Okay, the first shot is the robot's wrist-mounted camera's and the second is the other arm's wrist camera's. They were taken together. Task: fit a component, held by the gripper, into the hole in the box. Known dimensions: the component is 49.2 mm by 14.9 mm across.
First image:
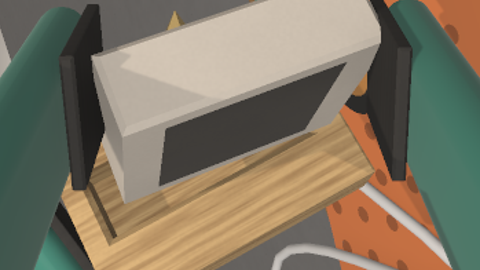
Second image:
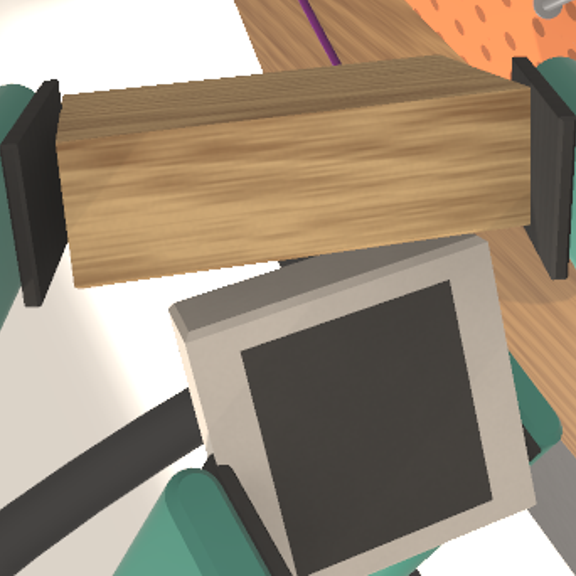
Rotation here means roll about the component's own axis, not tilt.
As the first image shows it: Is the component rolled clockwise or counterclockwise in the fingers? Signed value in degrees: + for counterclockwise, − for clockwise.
22

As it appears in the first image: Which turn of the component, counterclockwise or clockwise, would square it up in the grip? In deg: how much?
clockwise, 22°

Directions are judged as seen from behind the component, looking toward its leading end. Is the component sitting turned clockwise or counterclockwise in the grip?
counterclockwise

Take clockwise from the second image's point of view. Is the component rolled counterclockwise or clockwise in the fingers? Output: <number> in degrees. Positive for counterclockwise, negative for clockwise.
-22
